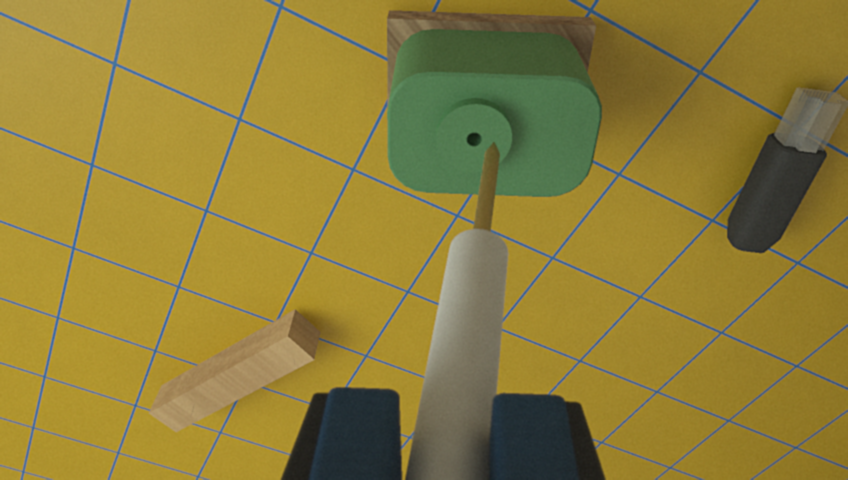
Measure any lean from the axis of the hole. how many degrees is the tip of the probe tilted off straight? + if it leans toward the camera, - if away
+2°
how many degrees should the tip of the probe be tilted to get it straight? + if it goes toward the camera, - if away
-2°
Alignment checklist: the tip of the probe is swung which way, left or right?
right
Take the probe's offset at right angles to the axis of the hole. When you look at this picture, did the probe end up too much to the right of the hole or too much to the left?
right
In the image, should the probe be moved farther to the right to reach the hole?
No
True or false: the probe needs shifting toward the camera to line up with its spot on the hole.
False
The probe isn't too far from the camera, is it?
No, it isn't.
